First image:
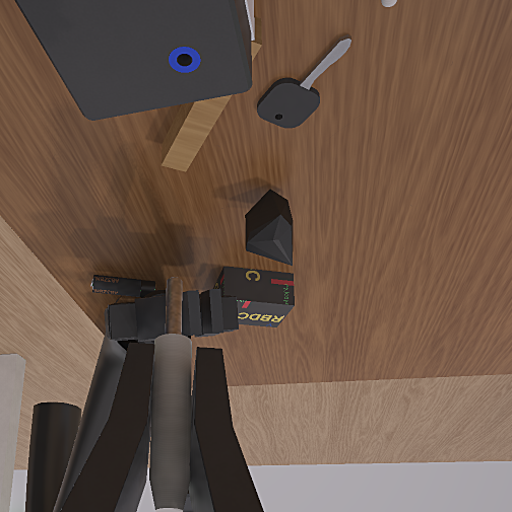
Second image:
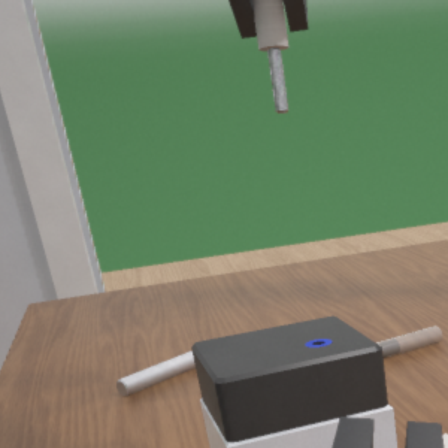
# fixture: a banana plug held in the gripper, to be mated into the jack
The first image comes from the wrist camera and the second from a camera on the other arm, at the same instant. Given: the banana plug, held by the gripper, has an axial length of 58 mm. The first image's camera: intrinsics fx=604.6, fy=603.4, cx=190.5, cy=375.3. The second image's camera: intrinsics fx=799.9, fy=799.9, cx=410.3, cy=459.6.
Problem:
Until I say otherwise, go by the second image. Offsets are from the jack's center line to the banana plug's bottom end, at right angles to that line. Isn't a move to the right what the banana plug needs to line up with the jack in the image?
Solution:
Yes

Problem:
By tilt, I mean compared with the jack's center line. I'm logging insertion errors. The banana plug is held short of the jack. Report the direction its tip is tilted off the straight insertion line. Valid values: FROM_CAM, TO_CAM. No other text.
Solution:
TO_CAM

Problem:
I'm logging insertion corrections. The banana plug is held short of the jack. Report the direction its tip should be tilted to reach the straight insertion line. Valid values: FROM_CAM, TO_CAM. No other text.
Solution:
FROM_CAM

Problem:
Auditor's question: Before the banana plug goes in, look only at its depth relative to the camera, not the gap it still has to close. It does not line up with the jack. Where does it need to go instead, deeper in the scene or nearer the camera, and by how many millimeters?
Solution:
Nearer the camera, 2 mm

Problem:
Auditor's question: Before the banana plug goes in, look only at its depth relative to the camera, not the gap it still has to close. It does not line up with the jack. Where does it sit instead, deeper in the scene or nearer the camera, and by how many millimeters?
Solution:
Deeper in the scene, 2 mm
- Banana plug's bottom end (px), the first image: (174, 279)
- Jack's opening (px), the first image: (184, 59)
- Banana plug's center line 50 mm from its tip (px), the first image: (170, 472)
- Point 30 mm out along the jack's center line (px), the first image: (182, 143)
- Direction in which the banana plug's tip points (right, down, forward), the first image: [0.01, -0.91, 0.42]
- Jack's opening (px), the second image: (318, 343)
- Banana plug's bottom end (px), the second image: (282, 113)
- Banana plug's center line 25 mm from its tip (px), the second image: (270, 22)
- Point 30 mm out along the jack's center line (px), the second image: (306, 255)
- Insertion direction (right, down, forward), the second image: [0.09, 0.90, 0.42]
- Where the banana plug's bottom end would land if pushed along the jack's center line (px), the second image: (315, 342)
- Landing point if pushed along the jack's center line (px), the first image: (180, 54)

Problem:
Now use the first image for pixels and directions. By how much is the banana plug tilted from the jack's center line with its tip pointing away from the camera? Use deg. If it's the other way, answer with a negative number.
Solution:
6

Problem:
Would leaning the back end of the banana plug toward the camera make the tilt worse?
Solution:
Yes
